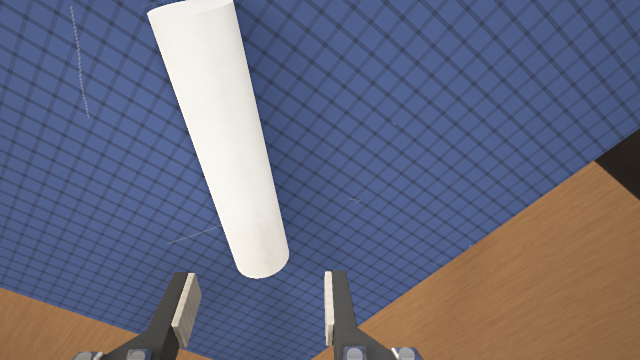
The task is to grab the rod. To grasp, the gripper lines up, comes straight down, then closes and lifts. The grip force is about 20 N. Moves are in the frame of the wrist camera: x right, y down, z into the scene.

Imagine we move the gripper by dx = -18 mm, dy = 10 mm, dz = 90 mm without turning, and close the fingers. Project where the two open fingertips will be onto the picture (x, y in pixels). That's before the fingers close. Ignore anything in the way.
(217, 259) and (293, 258)

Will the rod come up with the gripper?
No.
